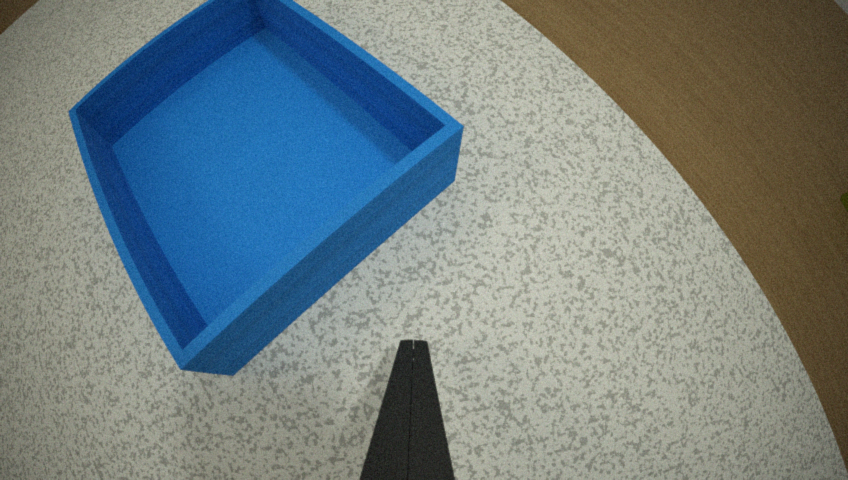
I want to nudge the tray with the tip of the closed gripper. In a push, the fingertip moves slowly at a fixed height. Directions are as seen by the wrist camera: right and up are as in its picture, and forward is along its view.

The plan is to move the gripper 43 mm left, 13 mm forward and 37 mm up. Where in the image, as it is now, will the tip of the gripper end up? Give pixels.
(288, 224)

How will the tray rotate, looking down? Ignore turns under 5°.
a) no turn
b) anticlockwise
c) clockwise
a

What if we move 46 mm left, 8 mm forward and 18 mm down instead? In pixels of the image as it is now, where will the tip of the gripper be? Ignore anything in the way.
(279, 386)
